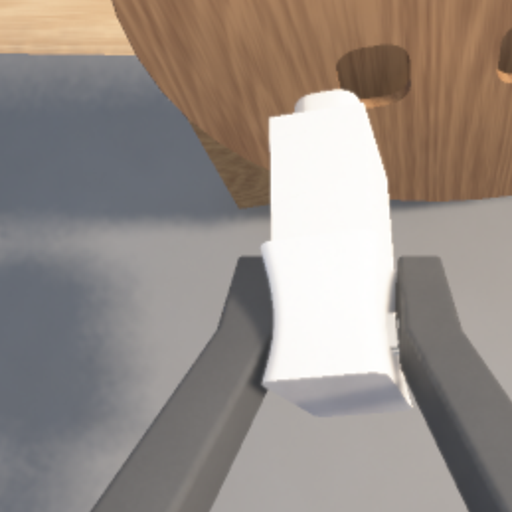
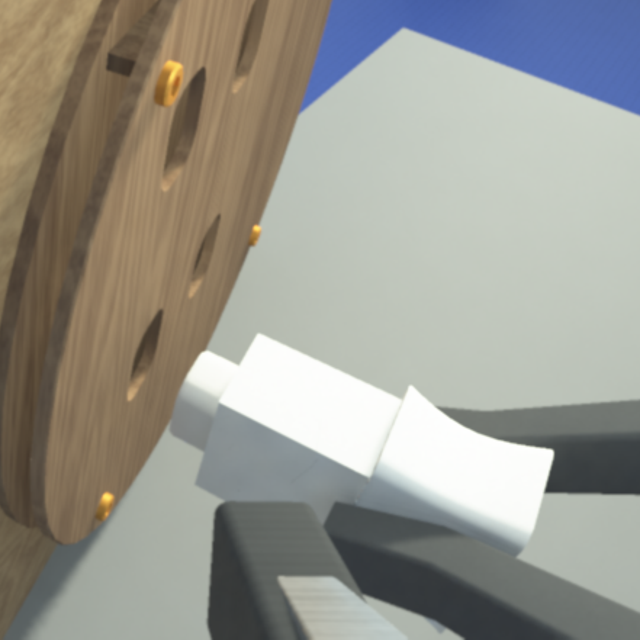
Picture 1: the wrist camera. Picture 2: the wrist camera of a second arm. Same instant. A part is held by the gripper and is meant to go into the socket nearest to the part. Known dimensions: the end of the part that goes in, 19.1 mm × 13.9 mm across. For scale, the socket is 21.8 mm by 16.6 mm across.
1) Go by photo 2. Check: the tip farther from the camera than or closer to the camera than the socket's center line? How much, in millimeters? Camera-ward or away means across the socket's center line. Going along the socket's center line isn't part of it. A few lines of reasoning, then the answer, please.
Photo 2: tip at [186, 392], socket at [145, 355]
Photo 1: tip at [331, 116], socket at [374, 78]
Let g be the gap along the axis, d the offset away from photo 2's camera, and s the offset downward in photo 2
s ≈ 3.9 mm
In photo 2 it looks 10.5 mm out along the axis: 0.98 g + 0.18 d = 10.5
In photo 1 it looks -10.2 mm across the axis (right is positive): 0.63 d - 0.78 s = -10.2
Solving: g = 12.8 mm, d = -11.4 mm
Answer: Closer, 11.4 mm
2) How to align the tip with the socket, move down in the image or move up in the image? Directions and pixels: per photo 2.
Up
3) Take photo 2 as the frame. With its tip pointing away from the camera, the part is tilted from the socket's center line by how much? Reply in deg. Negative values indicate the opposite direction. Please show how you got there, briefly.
If it were straight, the part would be seen about 83° from end-on
It's seen about 82° from end-on
Its back end leans 83 - 82 = 1° closer to the camera, so its tip points farther from the camera
Answer: 1
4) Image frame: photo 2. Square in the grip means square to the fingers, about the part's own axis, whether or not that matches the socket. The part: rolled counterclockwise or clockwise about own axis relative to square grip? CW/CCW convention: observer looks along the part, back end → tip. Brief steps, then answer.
Across its tip, its midline runs from [172, 416] to [200, 369]
Square in the fingers, that would run from [173, 411] to [199, 373]
So it's rolled about 12° counterclockwise
Answer: Counterclockwise
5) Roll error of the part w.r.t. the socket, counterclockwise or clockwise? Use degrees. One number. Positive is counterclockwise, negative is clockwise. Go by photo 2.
5
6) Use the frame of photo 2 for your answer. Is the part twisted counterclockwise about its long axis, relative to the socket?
Yes
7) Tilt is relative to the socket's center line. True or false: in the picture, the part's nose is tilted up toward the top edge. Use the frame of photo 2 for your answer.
True
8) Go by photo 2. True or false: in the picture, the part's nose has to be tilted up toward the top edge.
False
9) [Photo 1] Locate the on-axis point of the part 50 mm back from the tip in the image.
[342, 341]
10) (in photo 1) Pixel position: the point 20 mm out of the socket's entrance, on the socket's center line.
[384, 153]
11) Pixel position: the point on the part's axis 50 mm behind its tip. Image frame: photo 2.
[431, 516]
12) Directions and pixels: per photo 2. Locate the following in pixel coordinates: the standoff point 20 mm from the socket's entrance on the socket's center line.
[231, 391]
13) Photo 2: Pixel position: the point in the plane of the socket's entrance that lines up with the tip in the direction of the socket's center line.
[129, 367]
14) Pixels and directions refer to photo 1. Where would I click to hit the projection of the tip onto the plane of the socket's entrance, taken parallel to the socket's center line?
[326, 67]
